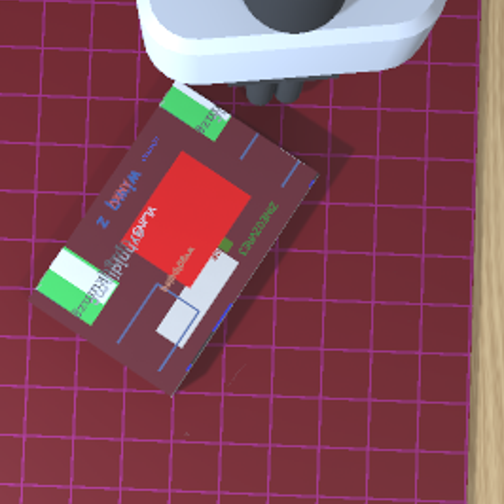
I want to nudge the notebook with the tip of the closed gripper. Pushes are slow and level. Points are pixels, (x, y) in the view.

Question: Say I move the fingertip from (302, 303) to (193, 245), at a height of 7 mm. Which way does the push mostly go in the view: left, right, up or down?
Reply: left

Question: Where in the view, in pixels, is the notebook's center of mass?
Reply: (173, 238)

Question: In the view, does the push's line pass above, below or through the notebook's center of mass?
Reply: Through it

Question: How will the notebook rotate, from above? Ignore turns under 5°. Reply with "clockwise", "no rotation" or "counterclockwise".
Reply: no rotation
